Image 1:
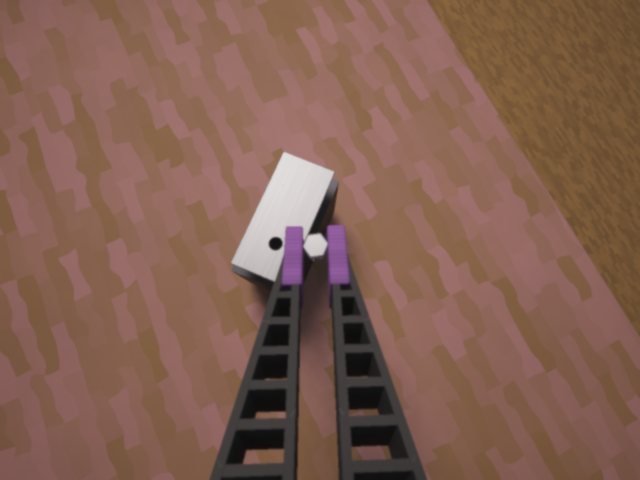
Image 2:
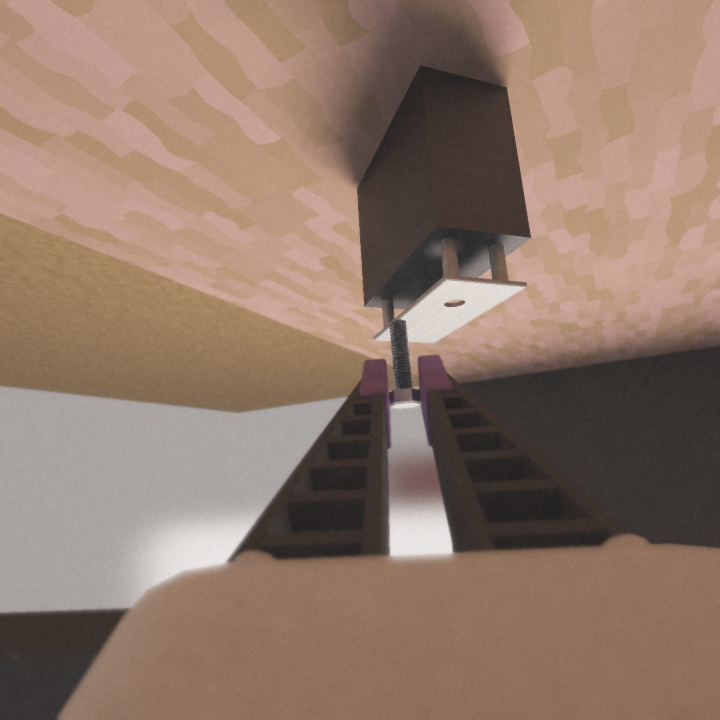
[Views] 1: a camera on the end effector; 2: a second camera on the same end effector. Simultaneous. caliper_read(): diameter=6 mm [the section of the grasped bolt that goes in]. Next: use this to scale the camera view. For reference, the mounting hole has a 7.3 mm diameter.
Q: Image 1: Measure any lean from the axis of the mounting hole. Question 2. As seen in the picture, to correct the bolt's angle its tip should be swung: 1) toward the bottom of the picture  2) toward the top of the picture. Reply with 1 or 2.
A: 1
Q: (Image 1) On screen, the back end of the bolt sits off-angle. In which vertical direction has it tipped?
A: Down
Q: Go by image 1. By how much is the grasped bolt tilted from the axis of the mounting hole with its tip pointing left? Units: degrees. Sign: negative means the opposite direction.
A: -1
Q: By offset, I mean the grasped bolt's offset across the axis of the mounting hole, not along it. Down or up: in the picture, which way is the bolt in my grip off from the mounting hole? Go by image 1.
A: down
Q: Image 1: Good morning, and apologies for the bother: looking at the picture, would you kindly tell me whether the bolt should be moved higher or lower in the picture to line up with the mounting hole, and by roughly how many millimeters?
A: Higher, by 7.3 mm
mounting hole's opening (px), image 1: (275, 243)
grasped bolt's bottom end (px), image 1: (316, 255)
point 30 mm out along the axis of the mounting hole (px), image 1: (267, 228)
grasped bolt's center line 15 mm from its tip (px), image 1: (315, 250)
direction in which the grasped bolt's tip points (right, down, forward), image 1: [-0.02, 0.19, 0.98]
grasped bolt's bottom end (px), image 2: (397, 322)
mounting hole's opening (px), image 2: (454, 303)
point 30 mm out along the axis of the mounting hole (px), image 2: (464, 390)
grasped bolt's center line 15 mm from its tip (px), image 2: (401, 367)
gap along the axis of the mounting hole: 7.5 mm
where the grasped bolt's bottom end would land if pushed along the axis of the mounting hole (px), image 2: (395, 300)
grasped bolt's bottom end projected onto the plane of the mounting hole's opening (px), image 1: (316, 258)
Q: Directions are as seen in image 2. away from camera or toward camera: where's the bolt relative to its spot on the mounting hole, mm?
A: toward camera, 9.2 mm
